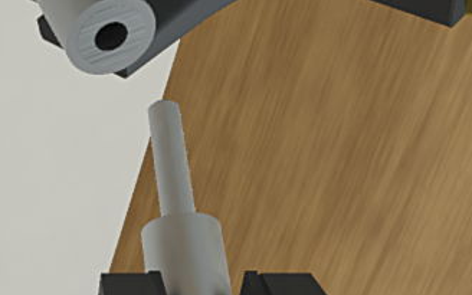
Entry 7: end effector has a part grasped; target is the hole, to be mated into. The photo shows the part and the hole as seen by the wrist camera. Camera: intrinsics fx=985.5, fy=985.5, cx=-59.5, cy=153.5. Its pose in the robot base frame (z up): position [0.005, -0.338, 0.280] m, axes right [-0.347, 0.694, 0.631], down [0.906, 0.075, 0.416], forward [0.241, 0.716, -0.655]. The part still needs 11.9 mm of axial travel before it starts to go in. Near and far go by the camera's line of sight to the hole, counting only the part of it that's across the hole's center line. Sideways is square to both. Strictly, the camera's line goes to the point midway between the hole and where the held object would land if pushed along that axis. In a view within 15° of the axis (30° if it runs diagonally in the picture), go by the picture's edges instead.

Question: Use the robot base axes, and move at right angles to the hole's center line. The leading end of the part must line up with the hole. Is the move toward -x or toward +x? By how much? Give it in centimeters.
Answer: -x, 0.14 cm
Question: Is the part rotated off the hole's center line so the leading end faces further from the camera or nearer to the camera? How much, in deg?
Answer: Nearer, 8°
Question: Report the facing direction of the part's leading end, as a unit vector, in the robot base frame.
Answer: [-0.64, 0.31, -0.70]
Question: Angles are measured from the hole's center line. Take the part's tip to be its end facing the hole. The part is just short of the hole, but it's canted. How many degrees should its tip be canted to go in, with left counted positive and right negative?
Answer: +20°
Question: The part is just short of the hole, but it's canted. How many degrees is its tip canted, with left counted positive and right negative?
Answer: -20°
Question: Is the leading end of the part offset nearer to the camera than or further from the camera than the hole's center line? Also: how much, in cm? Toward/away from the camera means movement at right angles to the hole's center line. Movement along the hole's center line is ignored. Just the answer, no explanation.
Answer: Further, 0.42 cm
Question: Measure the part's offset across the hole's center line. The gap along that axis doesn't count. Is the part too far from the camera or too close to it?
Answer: Too far from the camera, by 4.2 mm.
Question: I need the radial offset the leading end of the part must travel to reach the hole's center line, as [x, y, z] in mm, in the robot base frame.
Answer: [-1.4, -4.0, -0.9]
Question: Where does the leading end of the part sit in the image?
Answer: (162, 105)
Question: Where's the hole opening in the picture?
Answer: (111, 36)
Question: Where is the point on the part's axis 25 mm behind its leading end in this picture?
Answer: (188, 285)
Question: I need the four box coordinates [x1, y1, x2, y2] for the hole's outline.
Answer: [94, 21, 127, 51]
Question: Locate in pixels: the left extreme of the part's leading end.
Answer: (152, 108)
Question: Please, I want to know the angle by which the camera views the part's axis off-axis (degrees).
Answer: 56°
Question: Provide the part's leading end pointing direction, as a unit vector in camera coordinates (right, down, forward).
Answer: [0.00, -0.85, 0.53]
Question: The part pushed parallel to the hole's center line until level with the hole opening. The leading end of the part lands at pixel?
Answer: (128, 52)
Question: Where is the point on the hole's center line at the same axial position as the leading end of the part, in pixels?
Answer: (144, 89)
